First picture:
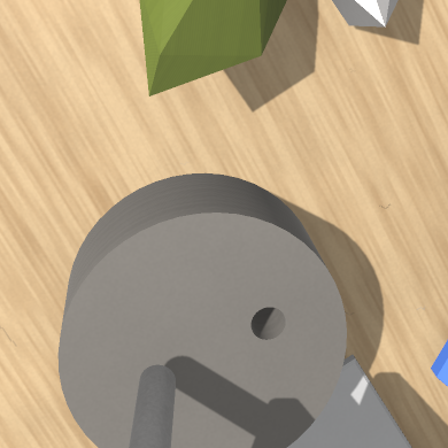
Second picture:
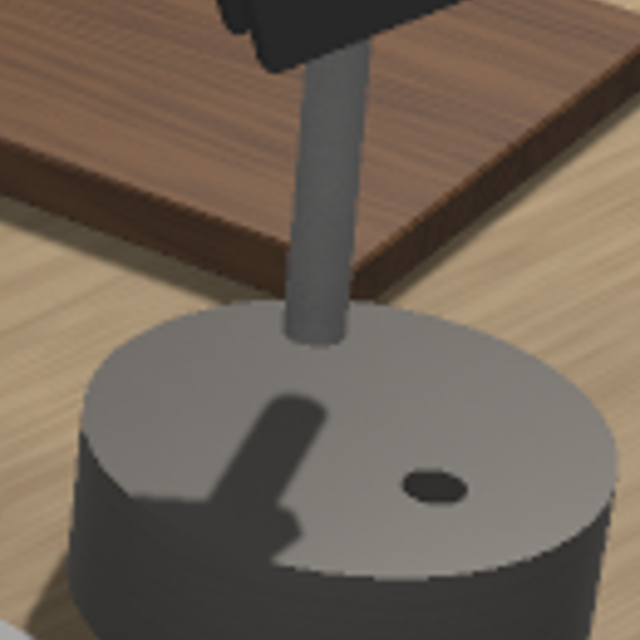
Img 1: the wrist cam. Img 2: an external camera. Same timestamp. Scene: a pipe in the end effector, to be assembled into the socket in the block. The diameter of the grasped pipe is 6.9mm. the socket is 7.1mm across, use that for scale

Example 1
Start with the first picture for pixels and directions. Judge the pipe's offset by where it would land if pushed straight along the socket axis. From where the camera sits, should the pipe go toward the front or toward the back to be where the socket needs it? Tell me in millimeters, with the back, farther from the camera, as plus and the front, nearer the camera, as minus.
-1.5 mm
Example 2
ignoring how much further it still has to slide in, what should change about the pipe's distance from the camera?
make it closer
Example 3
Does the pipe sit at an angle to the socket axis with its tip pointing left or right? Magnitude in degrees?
7 degrees right
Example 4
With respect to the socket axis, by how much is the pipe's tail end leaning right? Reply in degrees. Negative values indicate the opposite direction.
-7
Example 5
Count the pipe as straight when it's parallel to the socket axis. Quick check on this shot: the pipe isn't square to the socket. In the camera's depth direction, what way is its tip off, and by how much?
Away from the camera, 2°
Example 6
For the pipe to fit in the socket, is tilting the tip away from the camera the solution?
No
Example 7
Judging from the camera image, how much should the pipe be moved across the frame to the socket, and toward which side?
23.2 mm toward the right
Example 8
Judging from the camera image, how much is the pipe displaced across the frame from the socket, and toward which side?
23.2 mm toward the left
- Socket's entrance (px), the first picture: [268, 323]
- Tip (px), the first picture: [157, 381]
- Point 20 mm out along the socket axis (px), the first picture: [292, 393]
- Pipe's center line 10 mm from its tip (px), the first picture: [153, 420]
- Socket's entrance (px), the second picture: [434, 487]
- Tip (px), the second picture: [314, 334]
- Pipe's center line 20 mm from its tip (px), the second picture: [328, 162]
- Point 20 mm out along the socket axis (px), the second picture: [458, 324]
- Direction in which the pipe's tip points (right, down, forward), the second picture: [-0.03, 0.91, 0.42]
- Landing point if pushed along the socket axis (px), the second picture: [307, 386]
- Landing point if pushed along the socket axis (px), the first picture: [156, 358]
